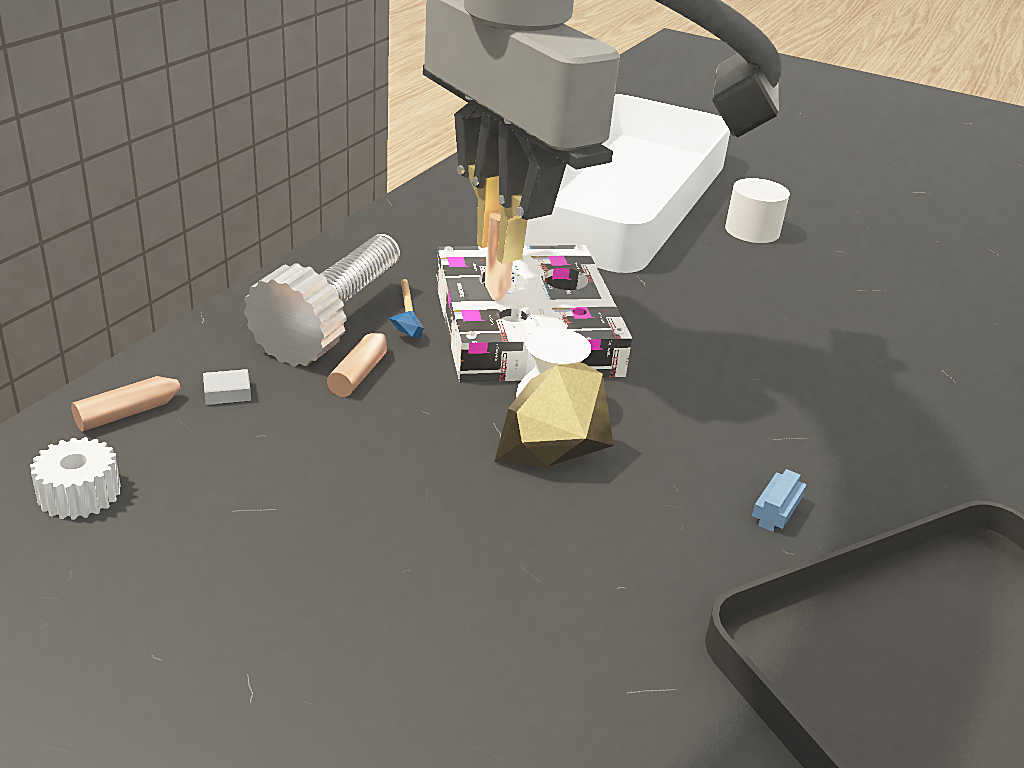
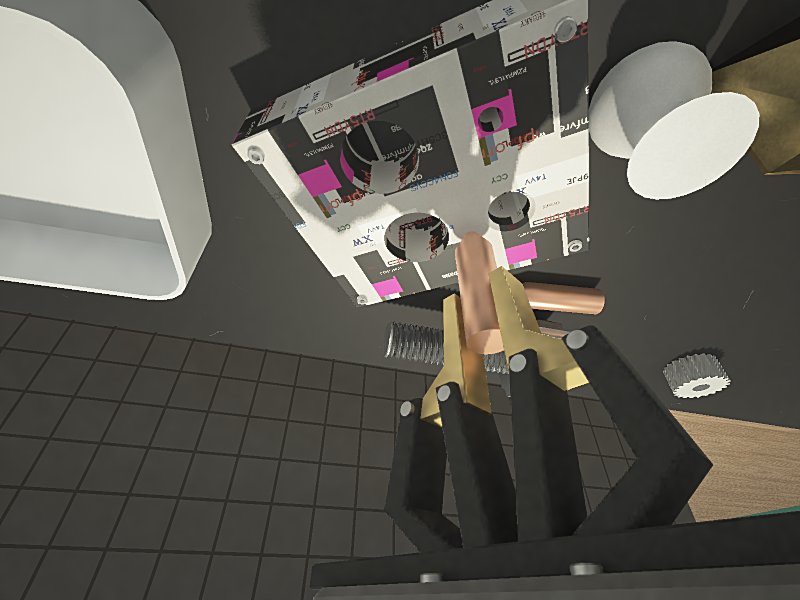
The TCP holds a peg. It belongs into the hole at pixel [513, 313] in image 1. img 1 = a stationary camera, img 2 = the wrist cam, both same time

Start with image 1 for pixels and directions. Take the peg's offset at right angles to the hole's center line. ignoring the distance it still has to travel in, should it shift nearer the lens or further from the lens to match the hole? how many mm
nearer the lens, 13.9 mm

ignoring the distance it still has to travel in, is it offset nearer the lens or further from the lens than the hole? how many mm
further from the lens, 13.9 mm

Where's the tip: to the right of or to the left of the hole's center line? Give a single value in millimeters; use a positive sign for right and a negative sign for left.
-9.3
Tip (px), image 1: (496, 298)
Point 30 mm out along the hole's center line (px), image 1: (518, 261)
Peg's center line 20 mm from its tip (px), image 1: (499, 264)
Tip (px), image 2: (471, 236)
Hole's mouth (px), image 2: (509, 211)
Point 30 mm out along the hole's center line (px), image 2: (527, 272)
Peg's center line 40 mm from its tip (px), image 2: (485, 320)
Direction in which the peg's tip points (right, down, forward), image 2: [0.00, -0.77, 0.63]
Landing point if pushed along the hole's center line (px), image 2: (471, 236)
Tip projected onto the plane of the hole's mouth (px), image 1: (496, 298)
